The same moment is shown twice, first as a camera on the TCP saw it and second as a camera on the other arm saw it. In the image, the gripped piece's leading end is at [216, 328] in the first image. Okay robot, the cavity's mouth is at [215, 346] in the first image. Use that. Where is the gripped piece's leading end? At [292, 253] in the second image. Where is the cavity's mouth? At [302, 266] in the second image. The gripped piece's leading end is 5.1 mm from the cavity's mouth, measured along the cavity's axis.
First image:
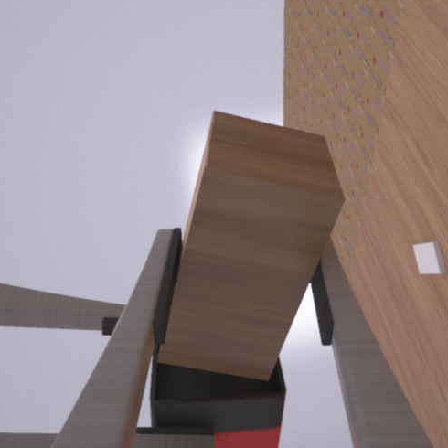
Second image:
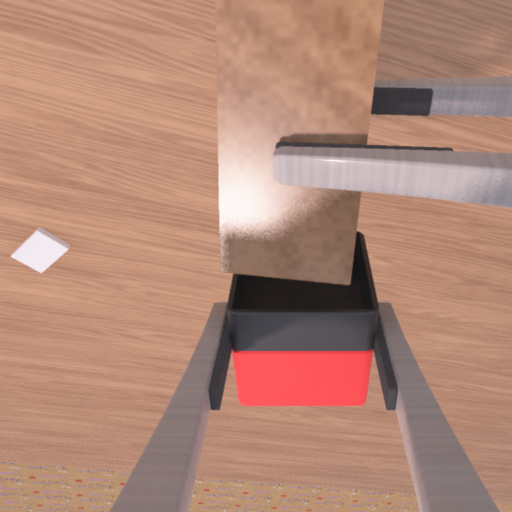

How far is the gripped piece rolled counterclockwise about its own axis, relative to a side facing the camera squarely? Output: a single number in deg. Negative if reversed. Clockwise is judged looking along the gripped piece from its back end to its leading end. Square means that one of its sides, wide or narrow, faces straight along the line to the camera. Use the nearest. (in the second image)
-6
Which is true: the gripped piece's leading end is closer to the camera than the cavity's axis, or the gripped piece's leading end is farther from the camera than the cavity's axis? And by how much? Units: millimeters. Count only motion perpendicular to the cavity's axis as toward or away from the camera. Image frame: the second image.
Farther, 0.3 mm
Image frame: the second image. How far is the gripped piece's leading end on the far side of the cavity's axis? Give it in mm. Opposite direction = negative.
0.3
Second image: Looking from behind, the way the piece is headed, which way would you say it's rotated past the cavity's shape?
Clockwise.
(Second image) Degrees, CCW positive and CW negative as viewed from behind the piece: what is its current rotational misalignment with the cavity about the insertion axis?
-6°
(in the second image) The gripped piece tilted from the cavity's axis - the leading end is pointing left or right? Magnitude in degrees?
Left, 3°
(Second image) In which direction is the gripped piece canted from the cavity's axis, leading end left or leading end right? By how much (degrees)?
Left, 3°
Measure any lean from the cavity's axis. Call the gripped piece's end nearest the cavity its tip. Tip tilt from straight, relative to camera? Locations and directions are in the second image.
11° toward the camera.
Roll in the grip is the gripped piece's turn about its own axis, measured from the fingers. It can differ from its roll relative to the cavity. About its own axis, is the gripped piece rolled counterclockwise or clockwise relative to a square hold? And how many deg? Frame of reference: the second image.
0°
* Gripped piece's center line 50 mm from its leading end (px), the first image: [252, 212]
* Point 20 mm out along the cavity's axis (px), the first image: [217, 302]
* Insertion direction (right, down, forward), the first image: [-0.06, 0.88, 0.47]
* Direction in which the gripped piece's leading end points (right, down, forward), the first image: [-0.24, 0.84, 0.48]
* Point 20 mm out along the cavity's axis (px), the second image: [302, 211]
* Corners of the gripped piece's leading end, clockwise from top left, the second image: [248, 227], [349, 237], [348, 285], [222, 272]
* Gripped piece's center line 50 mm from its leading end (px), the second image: [302, 78]
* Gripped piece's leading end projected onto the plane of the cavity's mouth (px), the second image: [292, 266]
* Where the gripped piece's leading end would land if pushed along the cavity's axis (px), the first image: [215, 339]
